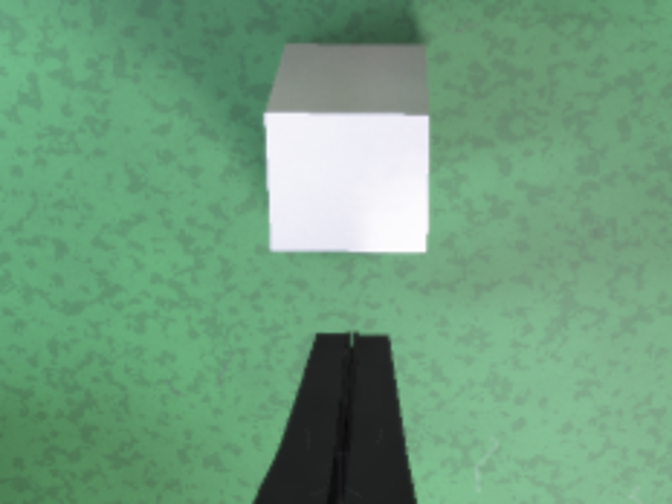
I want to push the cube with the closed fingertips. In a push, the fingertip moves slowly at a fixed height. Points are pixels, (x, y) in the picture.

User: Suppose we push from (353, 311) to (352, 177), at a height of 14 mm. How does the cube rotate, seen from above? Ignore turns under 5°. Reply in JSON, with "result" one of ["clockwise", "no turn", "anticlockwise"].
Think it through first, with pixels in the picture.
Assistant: In the picture, it goes mostly up.
The center of mass is at (352, 142). Projected to the push's height, it's at (351, 148).
The push's line passes through the center of mass.
Pushing up, through the center of mass, slides it with almost no turn.
Answer: {"result": "no turn"}
